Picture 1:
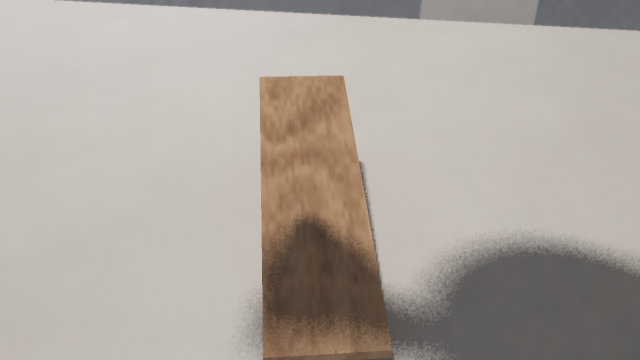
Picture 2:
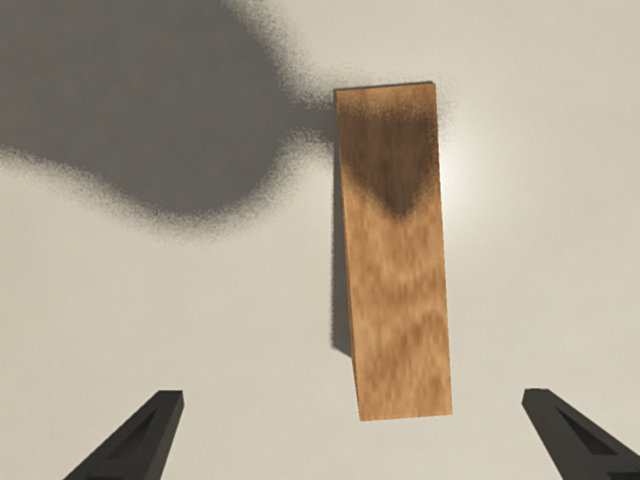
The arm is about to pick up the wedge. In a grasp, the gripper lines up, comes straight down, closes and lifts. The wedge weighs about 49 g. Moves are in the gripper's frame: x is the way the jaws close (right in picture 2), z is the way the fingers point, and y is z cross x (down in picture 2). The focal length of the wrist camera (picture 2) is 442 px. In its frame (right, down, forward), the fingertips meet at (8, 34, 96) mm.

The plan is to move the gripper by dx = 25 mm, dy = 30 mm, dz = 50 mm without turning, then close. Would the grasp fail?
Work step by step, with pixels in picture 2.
Open fingertips: (303, 362) and (512, 362)
Their height above the table: 37 mm
Way in: clear.
Between the pads: nothing. They close 6 mm short of it.
Answer: Yes

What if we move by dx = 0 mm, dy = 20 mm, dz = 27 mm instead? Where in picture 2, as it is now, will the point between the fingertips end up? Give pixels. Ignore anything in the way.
(343, 385)
